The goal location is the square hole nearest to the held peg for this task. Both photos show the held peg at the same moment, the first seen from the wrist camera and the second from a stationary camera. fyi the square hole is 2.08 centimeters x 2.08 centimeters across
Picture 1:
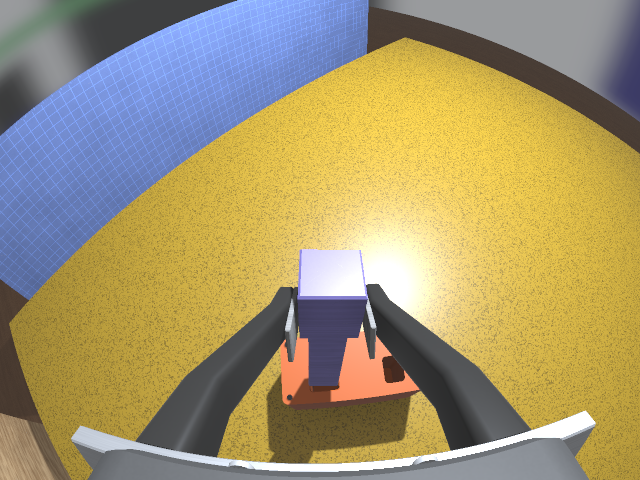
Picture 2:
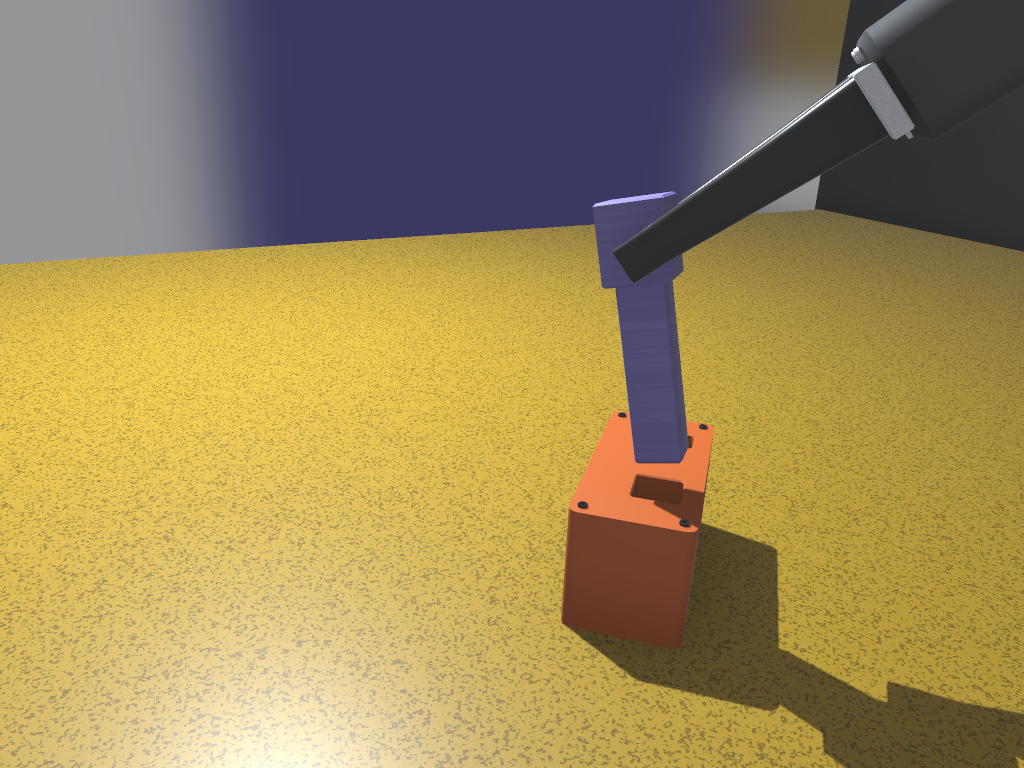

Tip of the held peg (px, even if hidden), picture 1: [323, 373]
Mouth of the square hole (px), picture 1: [323, 377]
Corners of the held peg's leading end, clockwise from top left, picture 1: [310, 362], [335, 362], [336, 385], [310, 385]
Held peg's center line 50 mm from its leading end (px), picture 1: [326, 339]
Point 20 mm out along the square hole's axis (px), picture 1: [322, 372]
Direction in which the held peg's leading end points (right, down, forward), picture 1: [-0.03, 0.73, 0.68]
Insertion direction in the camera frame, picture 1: [0.04, 0.57, 0.82]
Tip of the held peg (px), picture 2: [662, 456]
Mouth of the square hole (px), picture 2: [657, 488]
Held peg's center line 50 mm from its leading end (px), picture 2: [650, 341]
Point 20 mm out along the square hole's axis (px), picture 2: [662, 446]
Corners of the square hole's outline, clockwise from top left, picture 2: [637, 473], [684, 481], [679, 504], [630, 495]
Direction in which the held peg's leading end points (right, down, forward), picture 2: [0.14, 0.96, 0.23]
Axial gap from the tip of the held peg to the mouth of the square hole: 15.6 mm
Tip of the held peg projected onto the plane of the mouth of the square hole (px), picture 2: [658, 488]
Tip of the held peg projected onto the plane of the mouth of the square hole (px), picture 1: [323, 377]
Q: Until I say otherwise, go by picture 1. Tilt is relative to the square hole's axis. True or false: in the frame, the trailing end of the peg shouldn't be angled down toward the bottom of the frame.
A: False
